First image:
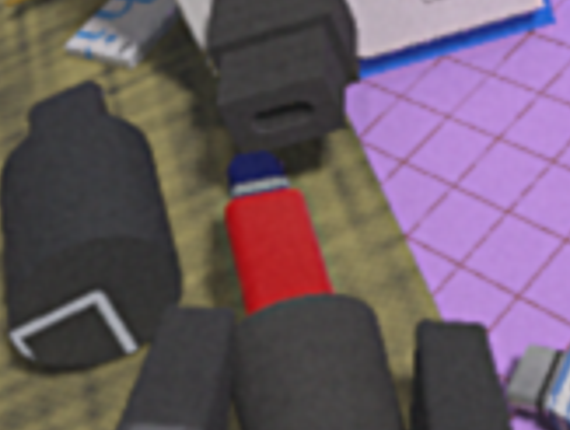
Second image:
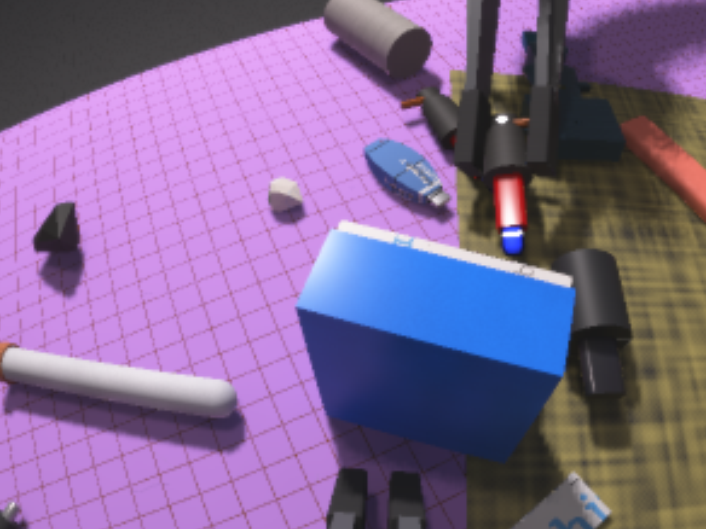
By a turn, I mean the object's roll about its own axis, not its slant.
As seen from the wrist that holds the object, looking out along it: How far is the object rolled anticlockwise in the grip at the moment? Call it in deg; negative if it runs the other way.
+5.7
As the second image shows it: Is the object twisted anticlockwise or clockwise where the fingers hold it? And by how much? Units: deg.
5.7° clockwise
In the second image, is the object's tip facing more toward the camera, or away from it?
Toward
